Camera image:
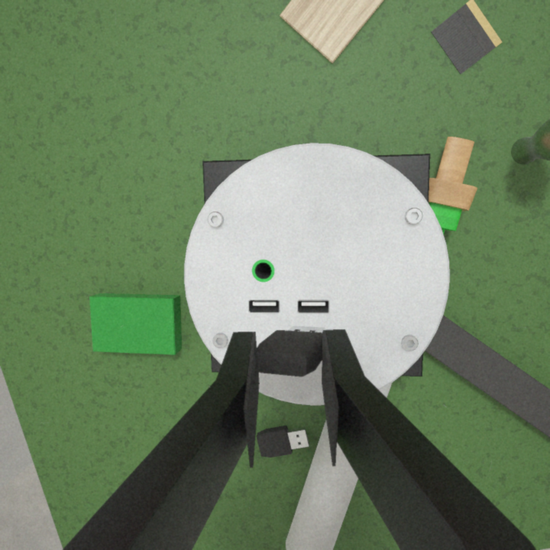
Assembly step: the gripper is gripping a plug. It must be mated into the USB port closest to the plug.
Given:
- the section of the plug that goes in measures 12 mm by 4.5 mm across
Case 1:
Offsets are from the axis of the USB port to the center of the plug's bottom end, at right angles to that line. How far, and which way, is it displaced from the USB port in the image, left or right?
1.2 mm left
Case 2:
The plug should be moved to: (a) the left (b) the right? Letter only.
b
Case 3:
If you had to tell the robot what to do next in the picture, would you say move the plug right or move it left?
I'd say move it right.
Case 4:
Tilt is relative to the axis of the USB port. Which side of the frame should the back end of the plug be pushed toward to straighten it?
Right
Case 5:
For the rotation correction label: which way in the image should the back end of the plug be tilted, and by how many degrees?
Right, 12.7°
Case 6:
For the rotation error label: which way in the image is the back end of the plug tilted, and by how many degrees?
Left, 12.7°
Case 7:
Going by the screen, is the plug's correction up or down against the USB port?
The correction is up on the screen.
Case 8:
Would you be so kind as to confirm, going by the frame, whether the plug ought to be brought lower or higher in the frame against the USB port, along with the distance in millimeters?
Higher, 4.4 mm
